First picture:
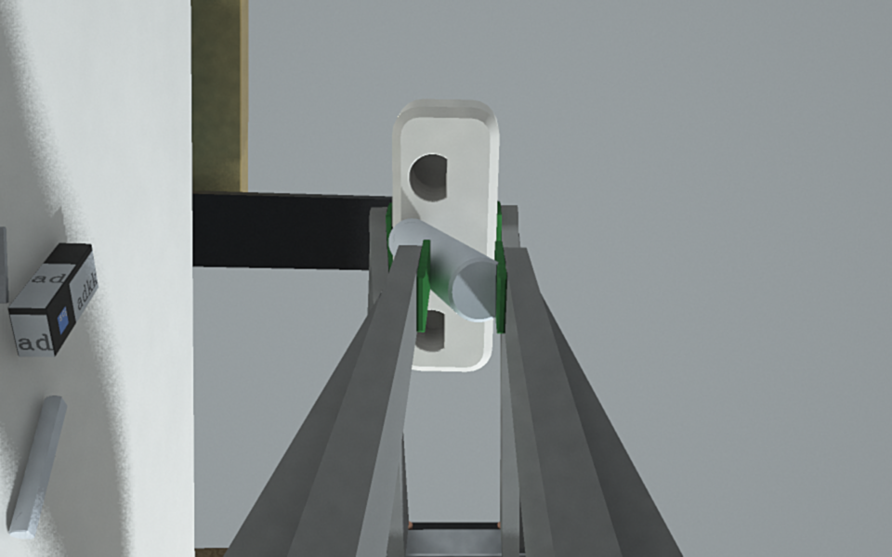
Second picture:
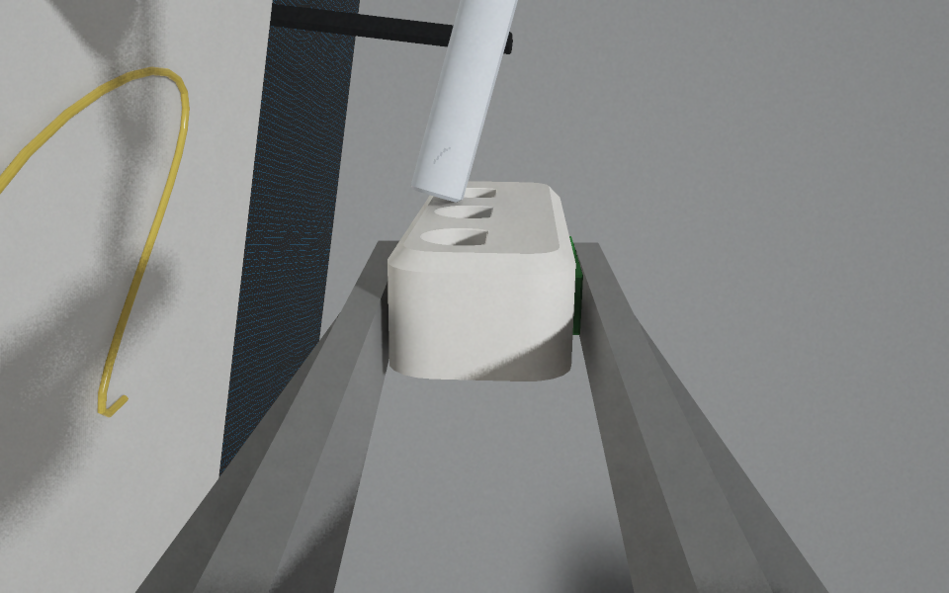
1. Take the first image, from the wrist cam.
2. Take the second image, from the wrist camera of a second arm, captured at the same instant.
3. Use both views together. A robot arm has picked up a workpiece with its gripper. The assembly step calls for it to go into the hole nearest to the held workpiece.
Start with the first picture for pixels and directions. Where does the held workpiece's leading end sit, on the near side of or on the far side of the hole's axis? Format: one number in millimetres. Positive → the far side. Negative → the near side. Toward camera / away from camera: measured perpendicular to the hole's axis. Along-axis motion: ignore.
-3.7
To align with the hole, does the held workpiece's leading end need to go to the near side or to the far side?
far side
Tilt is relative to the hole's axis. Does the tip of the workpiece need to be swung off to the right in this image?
Yes.
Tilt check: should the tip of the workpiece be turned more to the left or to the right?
right
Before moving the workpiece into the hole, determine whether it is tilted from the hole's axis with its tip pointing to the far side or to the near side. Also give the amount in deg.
far side, 11°
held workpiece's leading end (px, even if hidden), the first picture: [411, 241]
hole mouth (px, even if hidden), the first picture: [432, 257]
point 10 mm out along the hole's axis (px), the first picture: [430, 269]
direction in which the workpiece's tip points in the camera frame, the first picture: [-0.23, -0.17, 0.96]
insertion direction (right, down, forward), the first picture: [0.02, -0.33, 0.94]
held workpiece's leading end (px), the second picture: [442, 197]
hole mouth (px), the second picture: [470, 211]
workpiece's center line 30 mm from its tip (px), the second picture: [488, 28]
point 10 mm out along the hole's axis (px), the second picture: [471, 152]
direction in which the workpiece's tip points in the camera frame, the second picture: [-0.27, 0.96, 0.12]
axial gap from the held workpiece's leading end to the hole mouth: 1.5 mm
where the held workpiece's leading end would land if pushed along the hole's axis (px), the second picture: [442, 206]
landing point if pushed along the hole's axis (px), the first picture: [411, 239]
